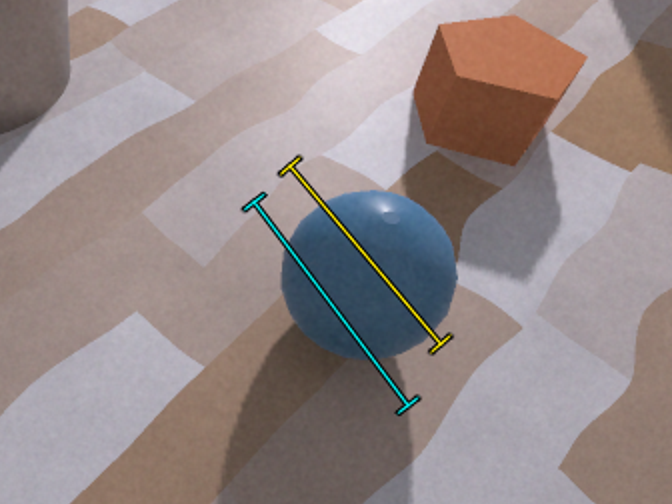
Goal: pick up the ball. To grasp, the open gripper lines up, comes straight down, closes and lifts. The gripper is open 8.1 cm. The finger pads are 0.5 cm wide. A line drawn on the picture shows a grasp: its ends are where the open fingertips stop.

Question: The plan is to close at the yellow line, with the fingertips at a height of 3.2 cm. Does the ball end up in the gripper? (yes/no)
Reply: yes
